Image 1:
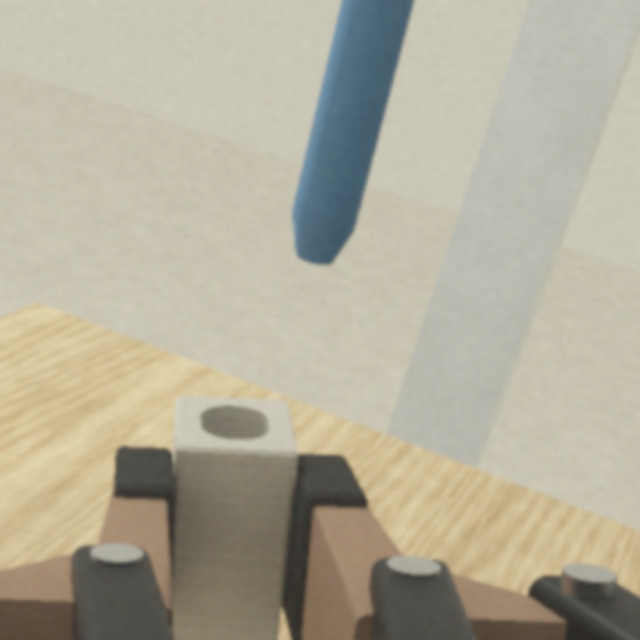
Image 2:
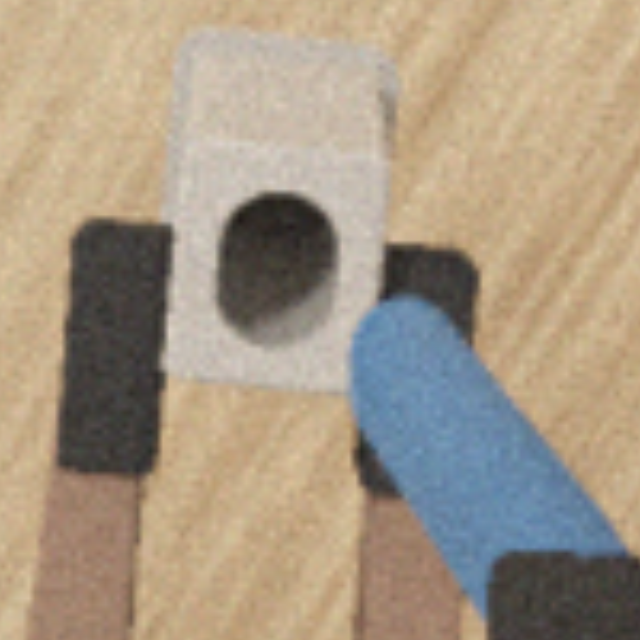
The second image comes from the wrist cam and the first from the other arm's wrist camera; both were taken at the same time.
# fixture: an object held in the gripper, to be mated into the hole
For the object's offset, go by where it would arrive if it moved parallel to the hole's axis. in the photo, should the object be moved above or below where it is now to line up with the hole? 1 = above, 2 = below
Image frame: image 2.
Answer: 1
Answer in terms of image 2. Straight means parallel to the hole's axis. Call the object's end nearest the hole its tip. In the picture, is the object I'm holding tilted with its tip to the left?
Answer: Yes
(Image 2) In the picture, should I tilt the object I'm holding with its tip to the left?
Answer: No
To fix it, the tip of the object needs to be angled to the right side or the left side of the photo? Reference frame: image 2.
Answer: It needs to be angled to the right side.
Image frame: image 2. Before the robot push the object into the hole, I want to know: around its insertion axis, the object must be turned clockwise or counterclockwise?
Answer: Clockwise
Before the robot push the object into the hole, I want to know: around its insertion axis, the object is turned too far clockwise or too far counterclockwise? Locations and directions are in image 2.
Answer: Too far counterclockwise
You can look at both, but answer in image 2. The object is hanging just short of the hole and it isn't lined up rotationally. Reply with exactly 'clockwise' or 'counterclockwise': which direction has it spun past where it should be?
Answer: counterclockwise
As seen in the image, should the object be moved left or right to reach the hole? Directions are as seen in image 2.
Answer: Left
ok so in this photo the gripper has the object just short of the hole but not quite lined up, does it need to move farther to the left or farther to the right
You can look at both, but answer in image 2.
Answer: farther to the left
